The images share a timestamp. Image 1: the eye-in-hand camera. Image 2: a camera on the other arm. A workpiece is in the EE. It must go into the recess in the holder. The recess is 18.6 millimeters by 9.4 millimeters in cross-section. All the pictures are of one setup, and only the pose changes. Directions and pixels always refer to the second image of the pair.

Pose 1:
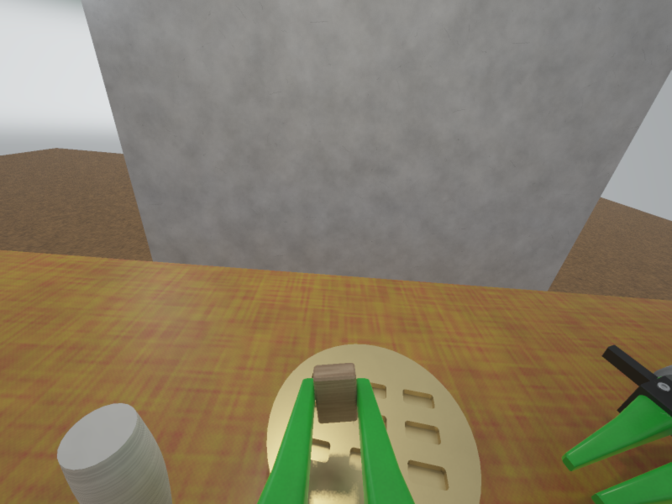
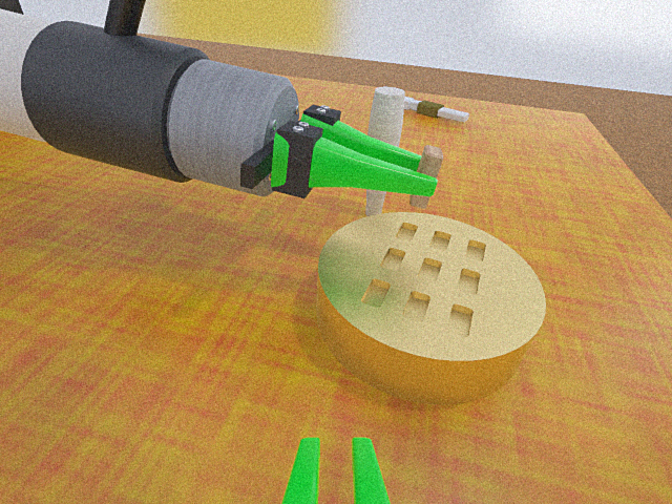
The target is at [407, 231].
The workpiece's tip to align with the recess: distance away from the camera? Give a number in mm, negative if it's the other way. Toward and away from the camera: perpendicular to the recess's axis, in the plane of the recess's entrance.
11.0

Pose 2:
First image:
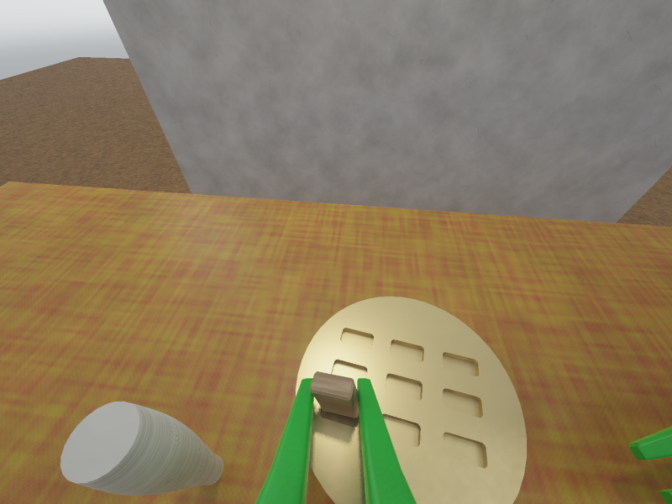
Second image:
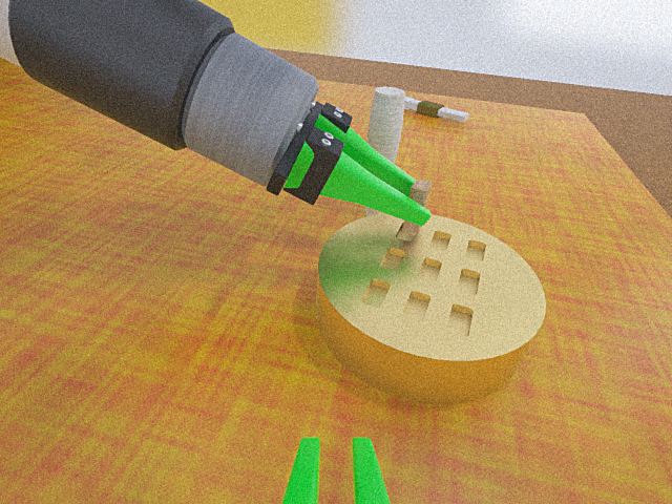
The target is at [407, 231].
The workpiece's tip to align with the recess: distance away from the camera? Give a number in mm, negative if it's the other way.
0.2

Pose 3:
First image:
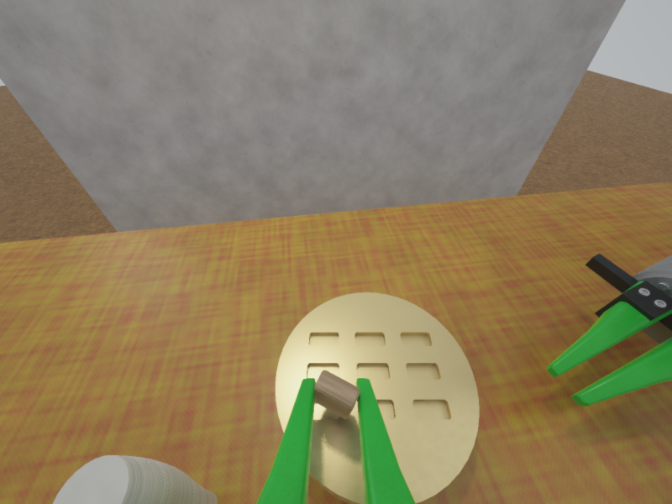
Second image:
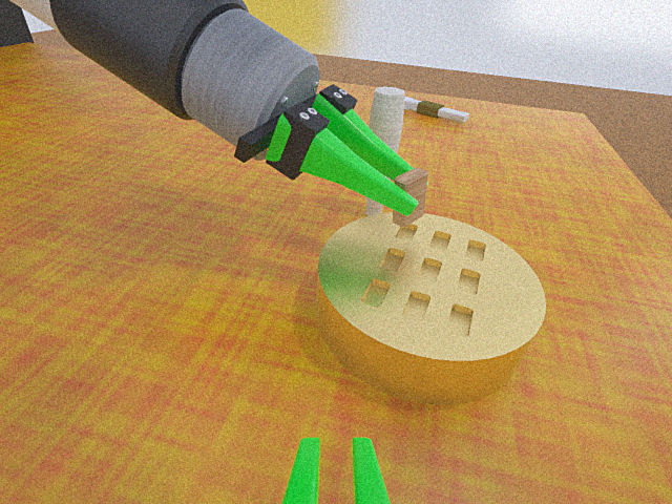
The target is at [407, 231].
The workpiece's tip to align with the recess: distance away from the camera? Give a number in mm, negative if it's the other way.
6.3

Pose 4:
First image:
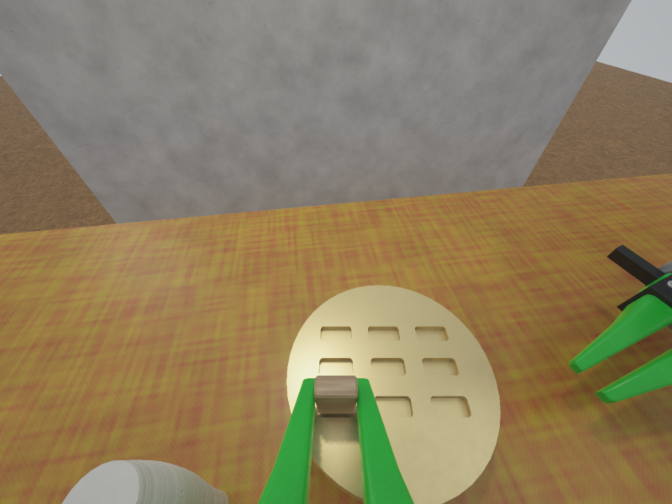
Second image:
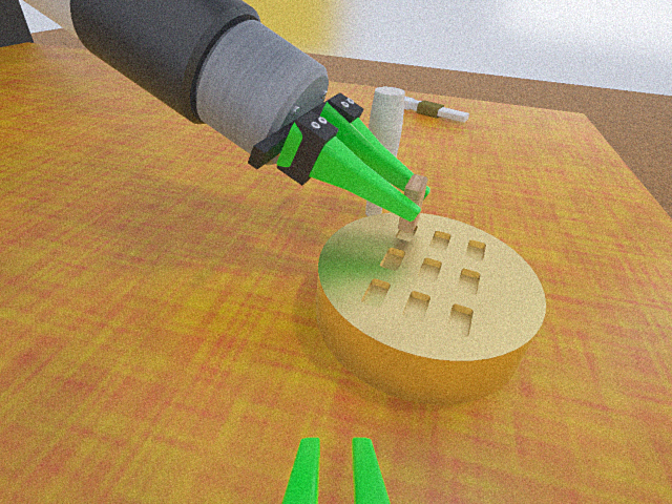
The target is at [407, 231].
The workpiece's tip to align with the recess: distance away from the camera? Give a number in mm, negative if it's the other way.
0.0

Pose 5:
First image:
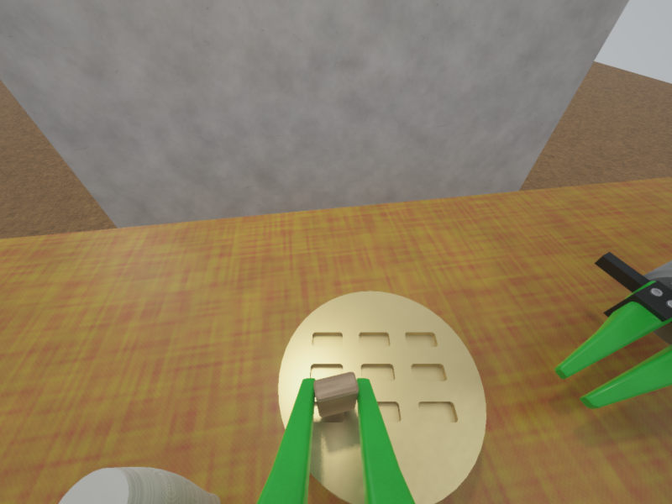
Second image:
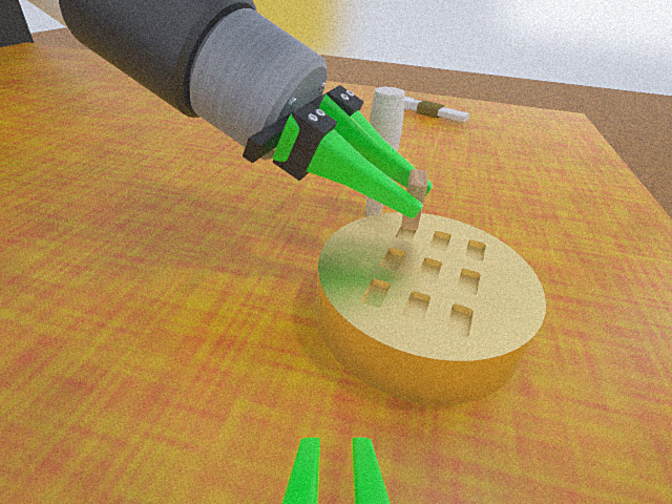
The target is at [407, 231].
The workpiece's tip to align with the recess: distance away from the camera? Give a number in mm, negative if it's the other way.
5.3

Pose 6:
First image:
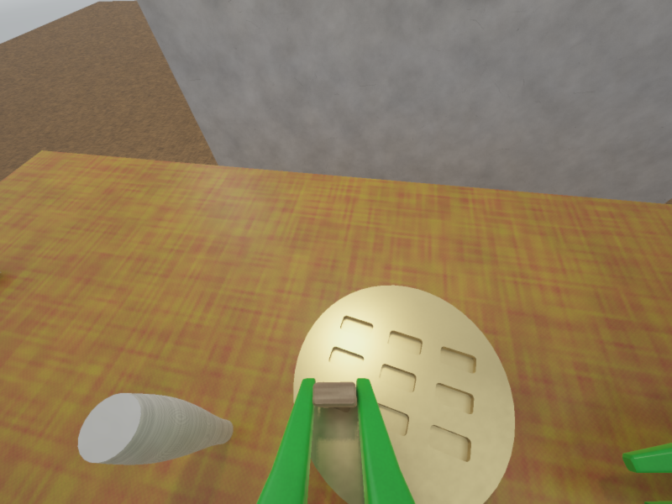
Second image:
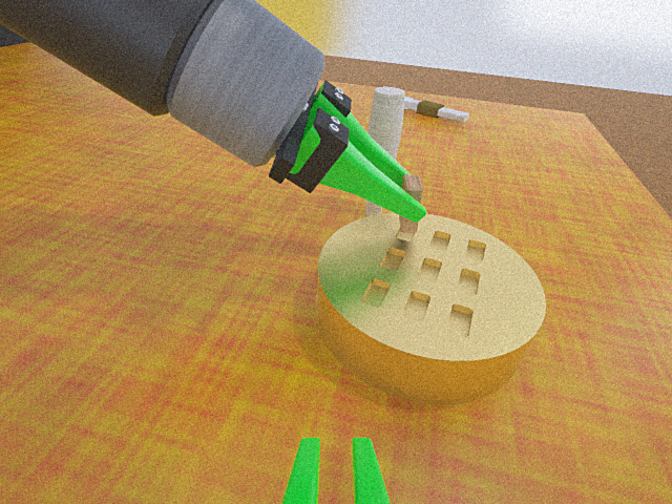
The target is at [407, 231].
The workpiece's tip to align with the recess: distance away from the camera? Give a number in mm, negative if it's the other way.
2.6
